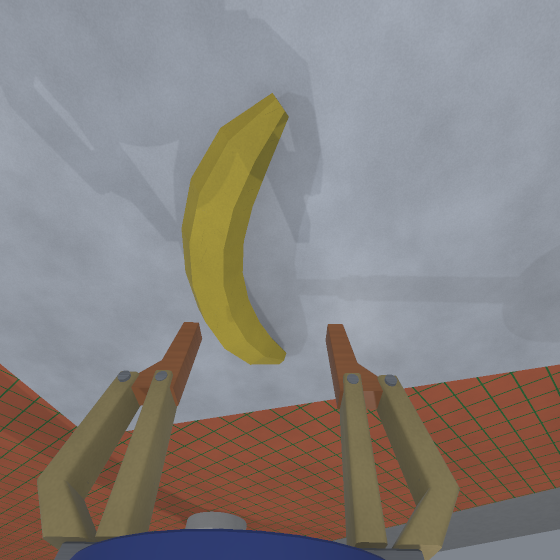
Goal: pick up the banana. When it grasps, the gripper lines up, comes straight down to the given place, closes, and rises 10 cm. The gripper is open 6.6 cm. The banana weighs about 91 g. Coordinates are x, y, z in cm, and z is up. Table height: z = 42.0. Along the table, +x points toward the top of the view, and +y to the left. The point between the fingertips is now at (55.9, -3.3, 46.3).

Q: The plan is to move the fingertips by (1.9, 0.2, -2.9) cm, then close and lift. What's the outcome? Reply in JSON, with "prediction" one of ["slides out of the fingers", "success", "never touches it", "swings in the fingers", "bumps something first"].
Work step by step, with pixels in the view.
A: Open fingertips: (205, 271) and (319, 272)
Their height above the table: 1.4 cm
Way in: a finger hits the banana at (192, 285).
Answer: {"prediction": "bumps something first"}
